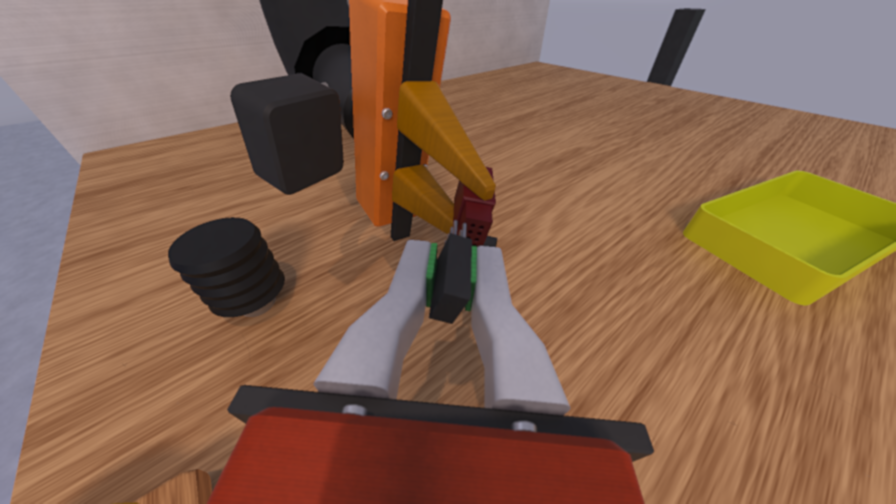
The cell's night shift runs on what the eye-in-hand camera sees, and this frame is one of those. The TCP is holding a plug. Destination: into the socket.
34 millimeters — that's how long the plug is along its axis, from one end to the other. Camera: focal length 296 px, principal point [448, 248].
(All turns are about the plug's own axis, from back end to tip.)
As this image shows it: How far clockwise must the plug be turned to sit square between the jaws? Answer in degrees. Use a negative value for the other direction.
-17
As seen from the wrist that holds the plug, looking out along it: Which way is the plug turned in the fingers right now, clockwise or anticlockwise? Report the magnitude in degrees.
17° clockwise
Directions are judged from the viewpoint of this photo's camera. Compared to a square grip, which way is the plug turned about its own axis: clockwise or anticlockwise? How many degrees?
17° clockwise
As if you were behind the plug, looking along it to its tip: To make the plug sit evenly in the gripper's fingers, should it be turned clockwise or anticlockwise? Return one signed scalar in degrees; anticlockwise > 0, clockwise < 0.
17
